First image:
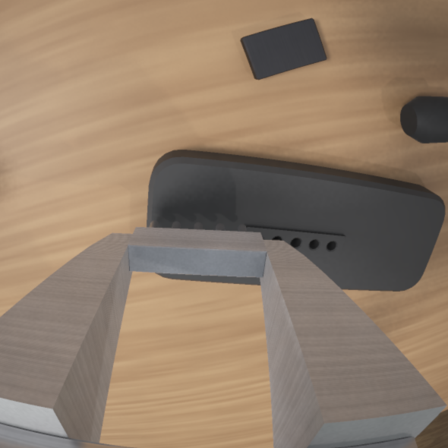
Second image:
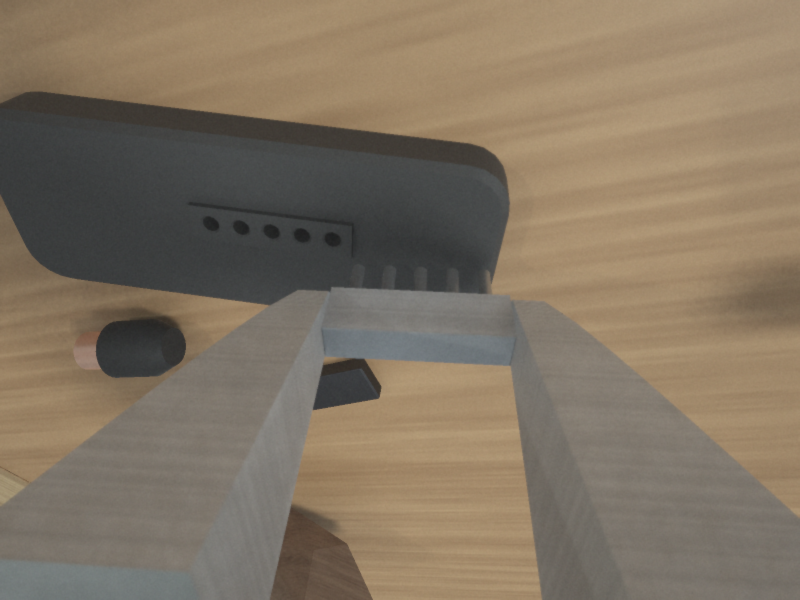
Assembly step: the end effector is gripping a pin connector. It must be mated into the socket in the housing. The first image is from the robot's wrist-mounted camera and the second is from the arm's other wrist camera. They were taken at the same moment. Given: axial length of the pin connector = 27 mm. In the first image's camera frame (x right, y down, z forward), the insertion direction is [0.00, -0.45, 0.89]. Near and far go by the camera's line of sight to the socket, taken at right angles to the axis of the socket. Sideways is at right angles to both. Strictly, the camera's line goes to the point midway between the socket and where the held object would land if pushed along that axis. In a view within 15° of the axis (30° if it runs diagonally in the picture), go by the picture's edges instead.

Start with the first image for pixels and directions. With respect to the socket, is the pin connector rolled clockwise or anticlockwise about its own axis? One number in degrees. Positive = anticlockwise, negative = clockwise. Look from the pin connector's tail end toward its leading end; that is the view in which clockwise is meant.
+3.9
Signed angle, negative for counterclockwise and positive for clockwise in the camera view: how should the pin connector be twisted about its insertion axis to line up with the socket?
3.9°
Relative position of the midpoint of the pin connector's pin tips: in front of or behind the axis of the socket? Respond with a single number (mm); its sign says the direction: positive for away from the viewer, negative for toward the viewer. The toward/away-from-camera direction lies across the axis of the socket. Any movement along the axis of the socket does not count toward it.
-23.0
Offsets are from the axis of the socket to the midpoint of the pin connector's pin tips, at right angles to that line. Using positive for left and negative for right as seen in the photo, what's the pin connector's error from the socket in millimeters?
+32.5 mm
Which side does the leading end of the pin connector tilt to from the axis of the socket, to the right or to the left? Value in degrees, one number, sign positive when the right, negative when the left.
+2.4
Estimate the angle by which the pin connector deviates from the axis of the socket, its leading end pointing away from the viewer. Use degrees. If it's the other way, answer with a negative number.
+2.3
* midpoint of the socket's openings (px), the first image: (296, 243)
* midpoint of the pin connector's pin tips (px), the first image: (198, 226)
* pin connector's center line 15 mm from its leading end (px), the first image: (197, 244)
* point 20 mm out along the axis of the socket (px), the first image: (312, 269)
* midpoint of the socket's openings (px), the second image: (270, 232)
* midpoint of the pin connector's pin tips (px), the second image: (421, 271)
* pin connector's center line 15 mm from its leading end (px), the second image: (419, 310)
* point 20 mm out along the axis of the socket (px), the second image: (242, 279)
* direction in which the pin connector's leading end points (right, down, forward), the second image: [0.06, -0.65, 0.76]
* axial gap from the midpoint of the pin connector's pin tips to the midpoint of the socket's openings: 2.0 mm
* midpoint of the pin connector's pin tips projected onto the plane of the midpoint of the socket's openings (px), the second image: (421, 267)
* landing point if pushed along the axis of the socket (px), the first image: (198, 223)
